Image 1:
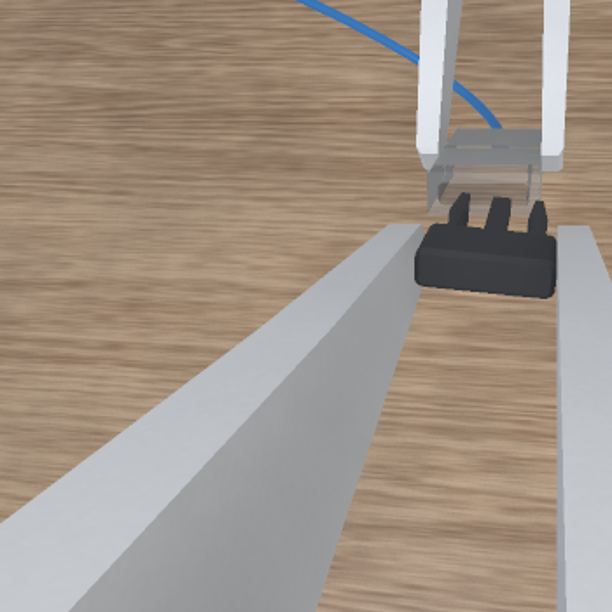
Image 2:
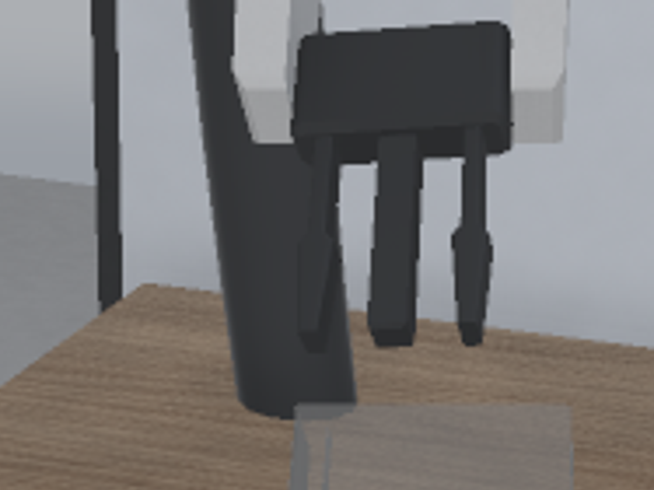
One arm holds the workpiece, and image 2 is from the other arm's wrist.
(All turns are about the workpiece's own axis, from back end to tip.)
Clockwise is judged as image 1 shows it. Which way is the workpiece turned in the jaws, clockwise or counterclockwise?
Clockwise

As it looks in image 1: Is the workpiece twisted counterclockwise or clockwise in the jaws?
Clockwise

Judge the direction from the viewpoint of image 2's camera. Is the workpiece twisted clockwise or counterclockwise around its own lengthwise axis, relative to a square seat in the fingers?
Counterclockwise
